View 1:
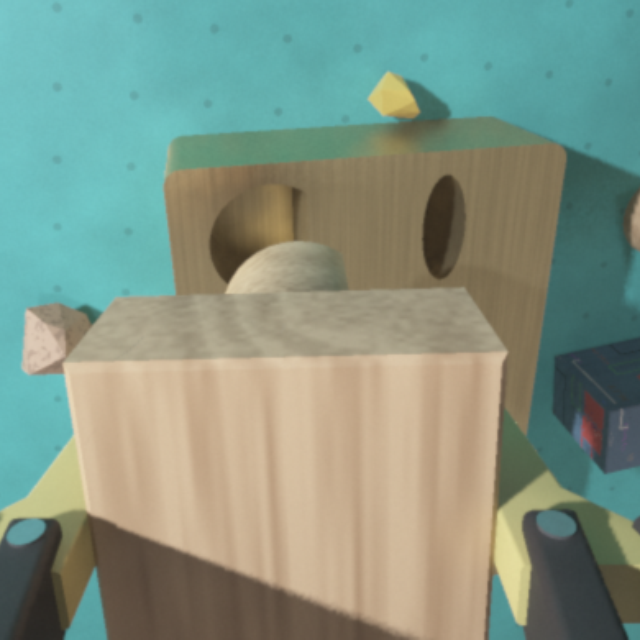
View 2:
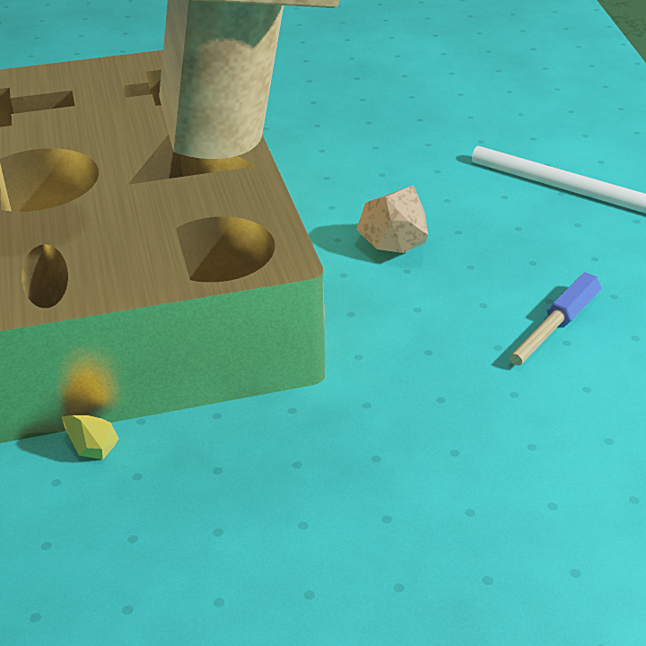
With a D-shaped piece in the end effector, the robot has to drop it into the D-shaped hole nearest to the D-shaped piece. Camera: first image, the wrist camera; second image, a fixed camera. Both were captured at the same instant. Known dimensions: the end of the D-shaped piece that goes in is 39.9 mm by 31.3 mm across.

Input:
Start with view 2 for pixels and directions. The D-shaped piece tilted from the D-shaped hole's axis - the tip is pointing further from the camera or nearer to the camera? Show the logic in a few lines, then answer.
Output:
If it were straight, the D-shaped piece would be seen about 63° from end-on
It's seen about 58° from end-on
Its rear end leans 63 - 58 = 5° nearer to the camera, so its tip points further from the camera
So: Further
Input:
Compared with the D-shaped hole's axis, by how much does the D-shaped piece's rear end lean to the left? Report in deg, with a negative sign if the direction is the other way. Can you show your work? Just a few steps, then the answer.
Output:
Tip at (201, 123)
30 mm back along its center line: (211, 39)
If it were straight, that would be at (192, 34)
The difference has a component of 18.3 px to the right
At about 3.3 px/mm, that's 18.3 / 3.3 = 5.5 mm
Its rear end leans asin(5.5 / 30) = 11° that way, so its tip points to the left
So: -11
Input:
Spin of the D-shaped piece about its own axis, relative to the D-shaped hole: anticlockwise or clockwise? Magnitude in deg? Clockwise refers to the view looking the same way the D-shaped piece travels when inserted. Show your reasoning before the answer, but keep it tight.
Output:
Across its tip, its midline runs from (152, 122) to (248, 124)
Matched to the D-shaped hole, that would run from (152, 122) to (248, 124)
So it's rolled about 0°
So: 0 degrees
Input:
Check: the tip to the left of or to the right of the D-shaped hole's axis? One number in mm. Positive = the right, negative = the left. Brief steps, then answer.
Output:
Tip at (201, 123), D-shaped hole at (216, 248)
Gap along the axis ≈ 48.5 mm
Pushed straight in, it lands at (213, 248)
Its miss has a component of 3.2 px to the left
Scale that way ≈ 2.86 px/mm
Offset = 3.2 / 2.86 = 1.1 mm
So: -1.1
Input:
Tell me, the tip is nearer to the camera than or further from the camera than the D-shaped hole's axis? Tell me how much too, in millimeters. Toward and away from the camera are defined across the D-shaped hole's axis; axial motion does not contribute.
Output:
0.1 mm nearer
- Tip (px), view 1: (299, 314)
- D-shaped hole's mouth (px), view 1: (272, 244)
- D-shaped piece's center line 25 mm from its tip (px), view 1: (298, 359)
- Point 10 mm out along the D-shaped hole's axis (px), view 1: (276, 256)
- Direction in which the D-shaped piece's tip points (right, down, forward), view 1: [0.02, -0.29, 0.96]
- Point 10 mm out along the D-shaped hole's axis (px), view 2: (214, 224)
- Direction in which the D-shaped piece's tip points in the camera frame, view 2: [-0.18, 0.73, 0.66]
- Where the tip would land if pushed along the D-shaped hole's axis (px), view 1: (275, 244)
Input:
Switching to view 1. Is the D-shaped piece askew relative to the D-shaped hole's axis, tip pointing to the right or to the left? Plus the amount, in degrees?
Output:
8 degrees right
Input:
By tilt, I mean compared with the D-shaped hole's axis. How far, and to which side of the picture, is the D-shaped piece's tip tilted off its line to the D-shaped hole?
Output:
8° to the right
